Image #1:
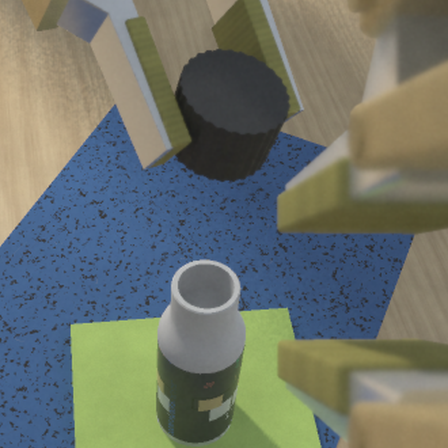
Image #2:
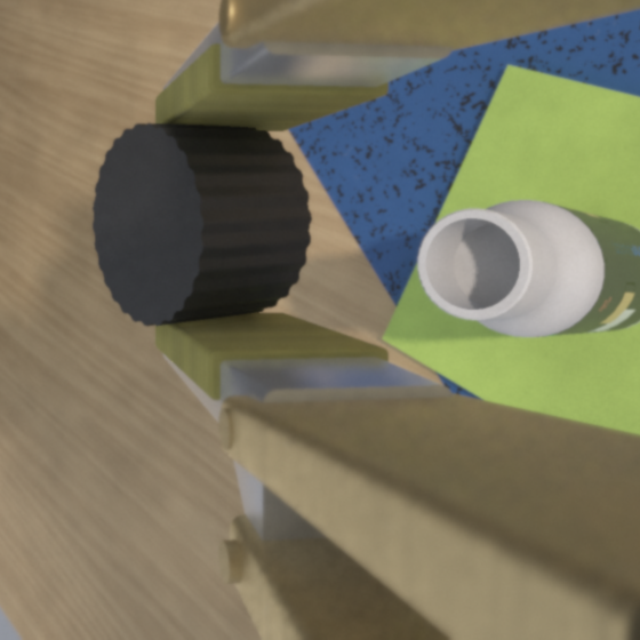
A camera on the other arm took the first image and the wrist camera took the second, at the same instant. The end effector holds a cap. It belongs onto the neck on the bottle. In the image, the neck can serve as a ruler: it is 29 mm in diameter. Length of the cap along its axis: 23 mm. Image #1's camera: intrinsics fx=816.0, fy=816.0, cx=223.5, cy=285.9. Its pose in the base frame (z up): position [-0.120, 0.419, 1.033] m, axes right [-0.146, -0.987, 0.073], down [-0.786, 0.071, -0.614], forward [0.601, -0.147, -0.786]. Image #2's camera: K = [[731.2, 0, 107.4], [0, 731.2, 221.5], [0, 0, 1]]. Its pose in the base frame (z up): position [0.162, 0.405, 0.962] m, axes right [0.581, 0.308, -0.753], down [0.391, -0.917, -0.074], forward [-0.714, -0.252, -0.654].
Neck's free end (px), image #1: [206, 285]
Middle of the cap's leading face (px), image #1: [216, 139]
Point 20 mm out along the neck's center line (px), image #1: [209, 254]
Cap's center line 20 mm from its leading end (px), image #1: [233, 96]
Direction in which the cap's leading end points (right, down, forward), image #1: [-0.27, 0.51, 0.82]
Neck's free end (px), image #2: [470, 263]
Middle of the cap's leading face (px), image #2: [242, 219]
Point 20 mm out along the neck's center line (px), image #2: [435, 260]
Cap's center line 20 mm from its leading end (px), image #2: [154, 224]
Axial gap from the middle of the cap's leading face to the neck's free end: 87 mm
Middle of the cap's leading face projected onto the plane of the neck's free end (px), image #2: [450, 244]
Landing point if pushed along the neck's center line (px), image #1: [202, 299]

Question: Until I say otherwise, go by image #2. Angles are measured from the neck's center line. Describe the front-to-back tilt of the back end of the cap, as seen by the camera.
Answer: Leaning away from the camera

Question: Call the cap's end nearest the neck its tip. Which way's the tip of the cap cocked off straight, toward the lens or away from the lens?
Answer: Toward

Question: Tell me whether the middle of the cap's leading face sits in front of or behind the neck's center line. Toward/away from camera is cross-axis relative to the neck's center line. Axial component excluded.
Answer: Behind

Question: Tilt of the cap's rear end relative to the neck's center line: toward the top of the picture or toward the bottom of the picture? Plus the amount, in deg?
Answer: Down, 7°

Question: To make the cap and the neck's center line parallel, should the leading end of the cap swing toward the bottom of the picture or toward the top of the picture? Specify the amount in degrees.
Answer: Down, 7°

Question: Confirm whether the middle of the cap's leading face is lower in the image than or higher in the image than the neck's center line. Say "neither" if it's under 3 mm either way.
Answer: Higher

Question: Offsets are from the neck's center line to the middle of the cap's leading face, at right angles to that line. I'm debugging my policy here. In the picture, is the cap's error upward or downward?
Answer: Upward

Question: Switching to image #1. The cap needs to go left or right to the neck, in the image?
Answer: Right

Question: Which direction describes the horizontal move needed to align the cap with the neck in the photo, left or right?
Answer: Right
